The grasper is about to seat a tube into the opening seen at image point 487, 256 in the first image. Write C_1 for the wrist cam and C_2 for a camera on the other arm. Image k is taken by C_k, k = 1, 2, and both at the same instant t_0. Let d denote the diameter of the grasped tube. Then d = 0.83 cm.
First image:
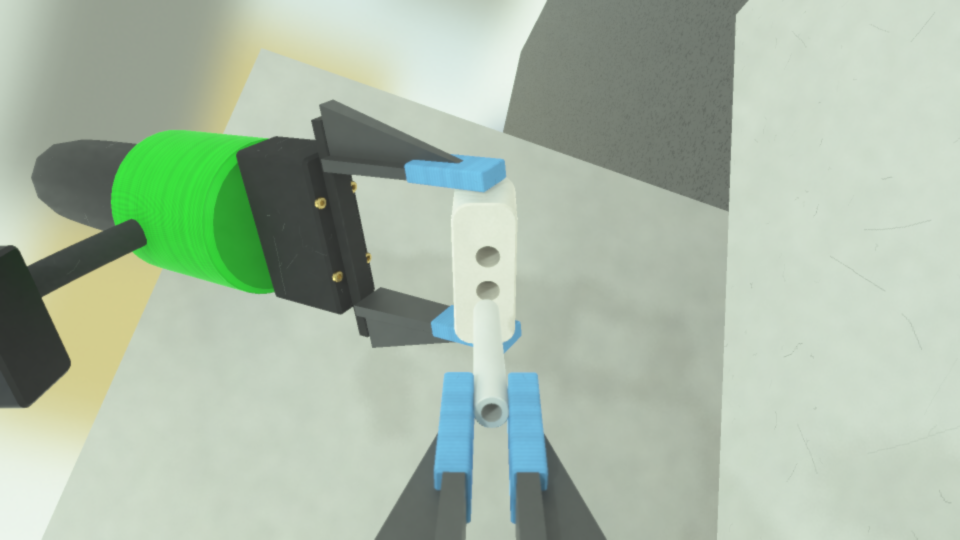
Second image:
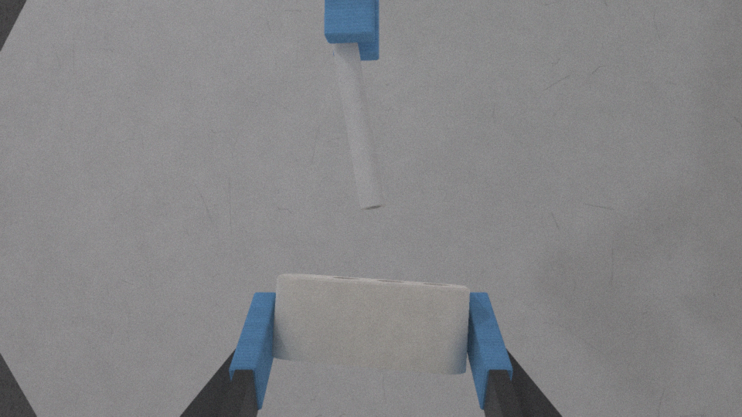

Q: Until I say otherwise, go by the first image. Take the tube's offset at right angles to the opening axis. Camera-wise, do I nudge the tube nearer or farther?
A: nearer
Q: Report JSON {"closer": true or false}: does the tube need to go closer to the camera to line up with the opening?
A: {"closer": true}
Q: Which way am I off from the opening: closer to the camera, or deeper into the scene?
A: Deeper into the scene.
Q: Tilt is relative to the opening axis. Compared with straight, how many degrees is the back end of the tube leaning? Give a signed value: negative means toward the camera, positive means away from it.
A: -13.8°
